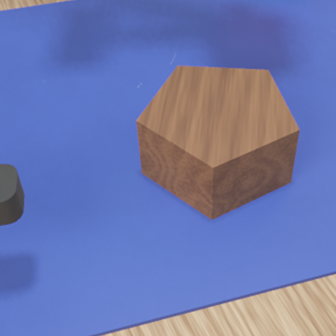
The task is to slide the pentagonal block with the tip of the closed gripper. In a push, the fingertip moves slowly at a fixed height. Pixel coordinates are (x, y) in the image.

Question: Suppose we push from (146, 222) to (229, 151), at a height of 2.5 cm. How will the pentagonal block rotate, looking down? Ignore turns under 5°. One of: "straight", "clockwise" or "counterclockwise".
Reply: counterclockwise
